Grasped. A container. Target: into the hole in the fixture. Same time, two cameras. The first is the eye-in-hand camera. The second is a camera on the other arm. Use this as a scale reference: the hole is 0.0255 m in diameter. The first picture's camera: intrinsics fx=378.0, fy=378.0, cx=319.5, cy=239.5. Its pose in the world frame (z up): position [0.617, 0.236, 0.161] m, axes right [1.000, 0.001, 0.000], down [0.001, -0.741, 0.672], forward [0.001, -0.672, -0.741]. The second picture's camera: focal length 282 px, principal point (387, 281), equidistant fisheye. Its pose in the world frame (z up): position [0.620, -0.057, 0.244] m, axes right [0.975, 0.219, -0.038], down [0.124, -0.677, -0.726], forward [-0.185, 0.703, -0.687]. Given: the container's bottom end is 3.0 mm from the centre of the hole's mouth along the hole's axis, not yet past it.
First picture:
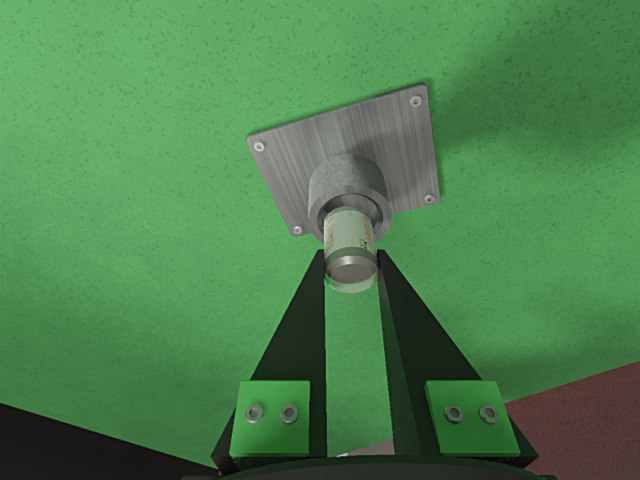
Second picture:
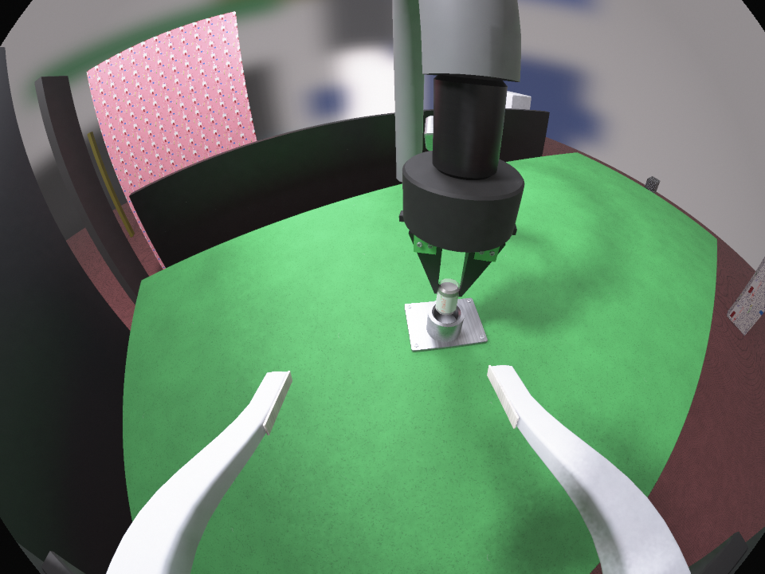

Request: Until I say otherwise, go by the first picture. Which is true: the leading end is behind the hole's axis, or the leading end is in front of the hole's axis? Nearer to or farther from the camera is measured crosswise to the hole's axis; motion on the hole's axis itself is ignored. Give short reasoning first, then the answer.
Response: The first picture: leading end at (347, 221), hole at (349, 220)
The second picture: leading end at (445, 308), hole at (446, 312)
Let g be the gap along the axis, d the offset away from the first picture's camera, and s the offset to the right in the first picture
s ≈ -1.3 mm
In the first picture it looks 0.5 mm out along the axis: 0.64 g + 0.77 d = 0.5
In the second picture it looks 3.2 mm out along the axis: 0.66 g - 0.74 d + 0.13 s = 3.2
Solving: g = 3.0 mm, d = -1.9 mm
Final answer: In front
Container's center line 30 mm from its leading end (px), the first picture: (351, 272)
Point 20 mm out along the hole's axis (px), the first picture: (352, 251)
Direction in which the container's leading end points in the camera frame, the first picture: [0.00, -0.67, 0.74]
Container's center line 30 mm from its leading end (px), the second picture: (449, 287)
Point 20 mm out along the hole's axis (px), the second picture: (448, 298)
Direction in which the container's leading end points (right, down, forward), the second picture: [0.04, 0.73, 0.69]
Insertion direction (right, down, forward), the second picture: [0.04, 0.73, 0.69]
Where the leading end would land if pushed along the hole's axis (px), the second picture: (445, 310)
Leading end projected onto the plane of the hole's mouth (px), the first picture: (346, 217)
